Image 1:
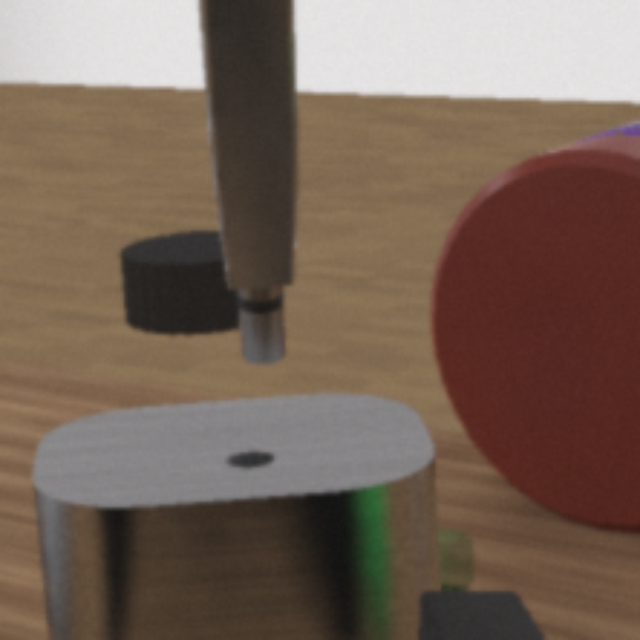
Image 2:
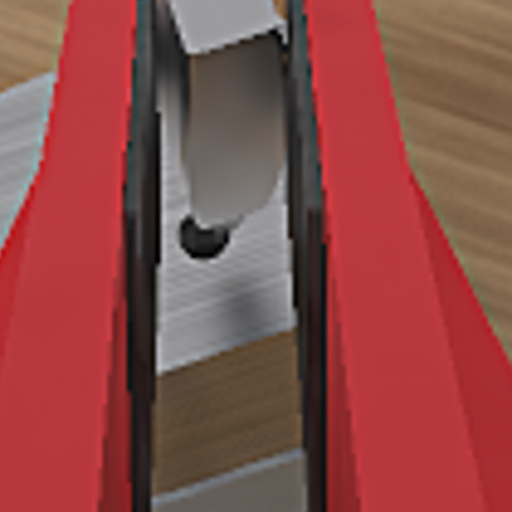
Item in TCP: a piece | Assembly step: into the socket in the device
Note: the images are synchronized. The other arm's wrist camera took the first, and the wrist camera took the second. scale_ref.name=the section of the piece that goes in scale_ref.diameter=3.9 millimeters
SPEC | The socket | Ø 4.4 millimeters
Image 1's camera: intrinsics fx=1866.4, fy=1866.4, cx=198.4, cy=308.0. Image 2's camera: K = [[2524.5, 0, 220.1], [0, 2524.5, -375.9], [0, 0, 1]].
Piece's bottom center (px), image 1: (263, 355)
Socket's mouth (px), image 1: (250, 459)
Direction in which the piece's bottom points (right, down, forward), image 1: [0.06, 0.90, 0.43]
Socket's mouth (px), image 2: (204, 234)
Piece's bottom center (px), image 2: (224, 207)
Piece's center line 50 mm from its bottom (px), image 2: (221, 47)
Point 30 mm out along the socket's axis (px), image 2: (173, 84)
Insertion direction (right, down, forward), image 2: [0.07, 0.56, 0.82]
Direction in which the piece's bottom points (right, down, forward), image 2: [0.00, 0.41, 0.91]
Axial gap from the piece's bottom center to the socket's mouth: 10 mm
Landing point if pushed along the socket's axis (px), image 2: (232, 253)
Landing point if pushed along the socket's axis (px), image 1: (271, 466)

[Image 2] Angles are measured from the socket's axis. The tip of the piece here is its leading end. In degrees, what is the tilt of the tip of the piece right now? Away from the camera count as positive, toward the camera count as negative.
+11°

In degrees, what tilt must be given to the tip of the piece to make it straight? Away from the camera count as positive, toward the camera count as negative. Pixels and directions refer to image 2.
-11°

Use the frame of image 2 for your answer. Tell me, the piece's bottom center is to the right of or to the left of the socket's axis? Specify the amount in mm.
Right, 2 mm

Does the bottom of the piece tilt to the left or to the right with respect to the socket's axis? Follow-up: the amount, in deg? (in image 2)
Left, 2°

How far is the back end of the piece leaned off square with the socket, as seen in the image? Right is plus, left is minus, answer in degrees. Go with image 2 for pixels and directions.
2°

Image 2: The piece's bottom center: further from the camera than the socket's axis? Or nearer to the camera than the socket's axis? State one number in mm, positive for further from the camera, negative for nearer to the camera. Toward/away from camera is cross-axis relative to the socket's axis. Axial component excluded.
-2

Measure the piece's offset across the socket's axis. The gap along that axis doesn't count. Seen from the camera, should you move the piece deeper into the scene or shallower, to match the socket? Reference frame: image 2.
Deeper
